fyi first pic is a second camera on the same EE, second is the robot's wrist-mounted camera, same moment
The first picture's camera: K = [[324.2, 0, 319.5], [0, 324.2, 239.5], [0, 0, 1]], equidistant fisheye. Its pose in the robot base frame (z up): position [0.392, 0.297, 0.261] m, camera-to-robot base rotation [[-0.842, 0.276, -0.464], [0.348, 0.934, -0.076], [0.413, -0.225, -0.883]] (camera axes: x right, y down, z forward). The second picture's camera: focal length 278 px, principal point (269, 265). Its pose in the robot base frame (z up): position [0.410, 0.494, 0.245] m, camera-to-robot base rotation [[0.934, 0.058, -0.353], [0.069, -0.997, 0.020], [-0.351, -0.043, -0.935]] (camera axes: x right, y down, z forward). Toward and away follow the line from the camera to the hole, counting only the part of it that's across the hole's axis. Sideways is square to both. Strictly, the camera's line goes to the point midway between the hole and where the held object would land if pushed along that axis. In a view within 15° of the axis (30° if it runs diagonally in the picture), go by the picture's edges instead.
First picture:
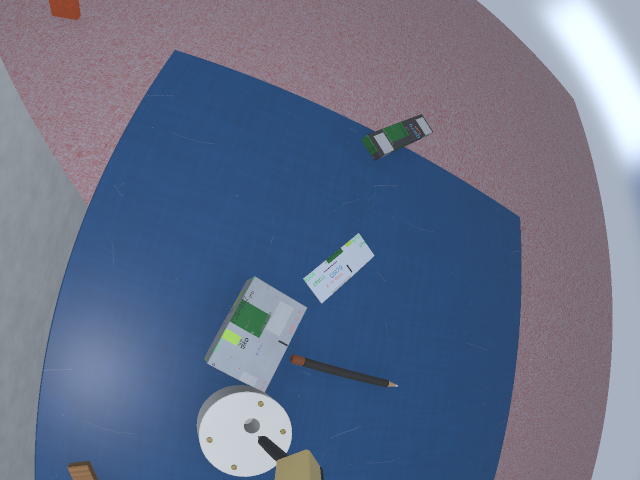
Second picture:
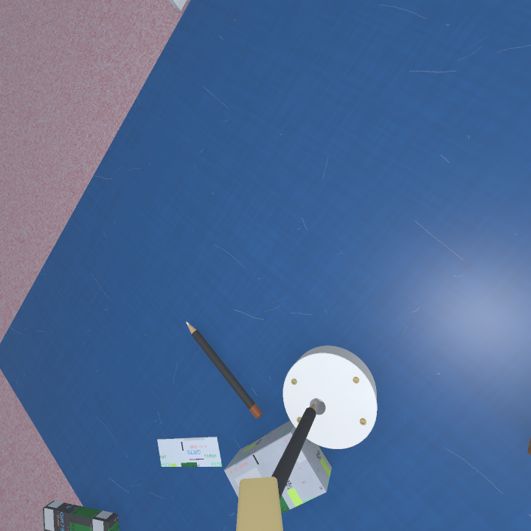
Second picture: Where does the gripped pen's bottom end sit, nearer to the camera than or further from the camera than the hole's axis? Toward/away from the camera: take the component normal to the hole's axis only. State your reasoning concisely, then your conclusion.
The second picture: leading end at (315, 402), hole at (317, 406)
The first picture: leading end at (258, 436), hole at (251, 425)
Let g be the gap along the axis, d the offset away from the second picture's camera, and s the offset to the right in the second picture
s ≈ -2.5 mm
In the second picture it looks -1.8 mm out along the axis: 0.44 g + 0.9 d + 0.01 s = -1.8
In the first picture it looks 9.1 mm out along the axis: 0.38 g - 0.81 d - 0.45 s = 9.1
Solving: g = 8.2 mm, d = -6.0 mm
=> nearer

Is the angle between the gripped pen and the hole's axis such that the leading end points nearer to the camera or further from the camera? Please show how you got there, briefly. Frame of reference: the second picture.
Leading end at (315, 402)
50 mm back along its center line: (295, 445)
If it were straight, that would be at (298, 438)
The difference has a component of 8.6 px further from the camera
At about 1.62 px/mm, that's 8.6 / 1.62 = 5.3 mm
Its tail end leans asin(5.3 / 50) = 6° that way, so its leading end points nearer to the camera
=> nearer

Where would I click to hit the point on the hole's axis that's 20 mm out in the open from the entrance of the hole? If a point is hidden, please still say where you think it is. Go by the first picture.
(258, 434)

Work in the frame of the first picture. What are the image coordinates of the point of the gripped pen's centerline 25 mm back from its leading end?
(267, 444)

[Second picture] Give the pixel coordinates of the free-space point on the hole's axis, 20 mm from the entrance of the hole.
(312, 418)

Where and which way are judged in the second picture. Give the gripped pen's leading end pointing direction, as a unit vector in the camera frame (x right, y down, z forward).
[0.39, -0.05, 0.92]

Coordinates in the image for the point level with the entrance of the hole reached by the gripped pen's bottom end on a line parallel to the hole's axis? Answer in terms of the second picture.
(317, 398)

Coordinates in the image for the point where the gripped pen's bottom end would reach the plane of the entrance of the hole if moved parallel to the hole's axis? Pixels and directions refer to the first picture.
(255, 432)

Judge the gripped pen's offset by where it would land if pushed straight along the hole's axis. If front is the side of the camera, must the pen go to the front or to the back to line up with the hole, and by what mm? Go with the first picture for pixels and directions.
To the front, 6.5 mm.

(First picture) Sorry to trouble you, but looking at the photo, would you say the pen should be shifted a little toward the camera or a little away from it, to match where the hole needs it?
toward
